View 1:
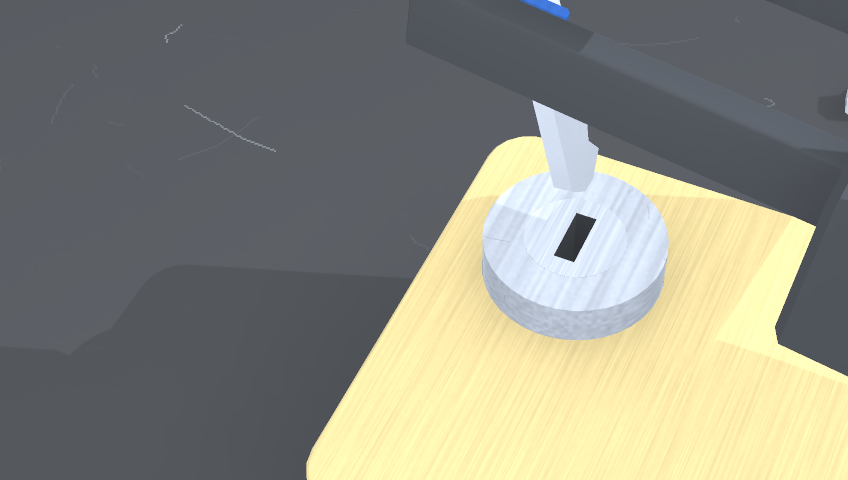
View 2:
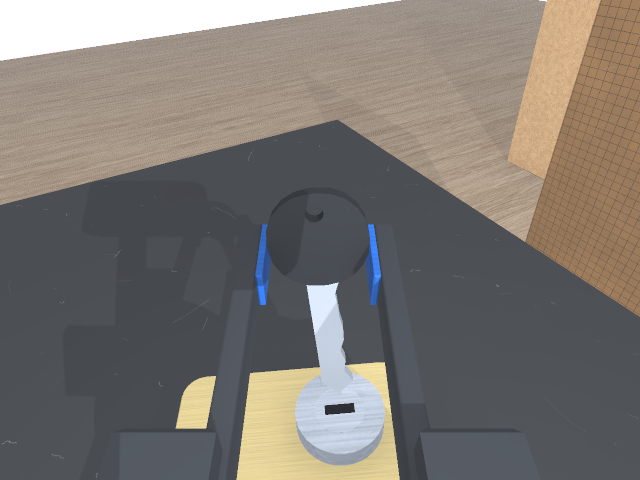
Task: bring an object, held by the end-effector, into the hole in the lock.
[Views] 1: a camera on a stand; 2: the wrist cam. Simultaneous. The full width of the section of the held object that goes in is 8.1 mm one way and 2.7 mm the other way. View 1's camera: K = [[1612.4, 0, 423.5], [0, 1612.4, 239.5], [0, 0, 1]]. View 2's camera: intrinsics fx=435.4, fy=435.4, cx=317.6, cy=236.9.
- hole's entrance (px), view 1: [575, 237]
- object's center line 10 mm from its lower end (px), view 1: [568, 130]
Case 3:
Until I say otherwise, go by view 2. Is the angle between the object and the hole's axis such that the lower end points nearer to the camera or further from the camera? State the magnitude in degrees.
10.5° nearer
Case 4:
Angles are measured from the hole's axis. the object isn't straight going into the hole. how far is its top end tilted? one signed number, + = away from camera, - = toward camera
+10.5°
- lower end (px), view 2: [339, 385]
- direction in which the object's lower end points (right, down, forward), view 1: [0.22, 0.64, 0.74]
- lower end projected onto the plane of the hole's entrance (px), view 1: [575, 237]
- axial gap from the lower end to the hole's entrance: 11.3 mm
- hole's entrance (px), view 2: [339, 408]
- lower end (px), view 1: [580, 182]
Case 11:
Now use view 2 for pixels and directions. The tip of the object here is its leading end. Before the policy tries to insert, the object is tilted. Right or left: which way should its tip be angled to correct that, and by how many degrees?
Left, 5.0 degrees
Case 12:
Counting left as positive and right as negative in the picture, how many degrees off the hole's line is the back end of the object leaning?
5.0°
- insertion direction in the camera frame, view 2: [0.04, 0.79, 0.61]
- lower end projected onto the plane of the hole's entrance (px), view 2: [339, 409]
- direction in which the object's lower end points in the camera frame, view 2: [0.13, 0.89, 0.45]
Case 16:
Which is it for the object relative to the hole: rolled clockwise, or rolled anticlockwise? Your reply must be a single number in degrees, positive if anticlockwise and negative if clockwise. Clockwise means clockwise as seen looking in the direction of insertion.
-4.0
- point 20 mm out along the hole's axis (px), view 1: [583, 136]
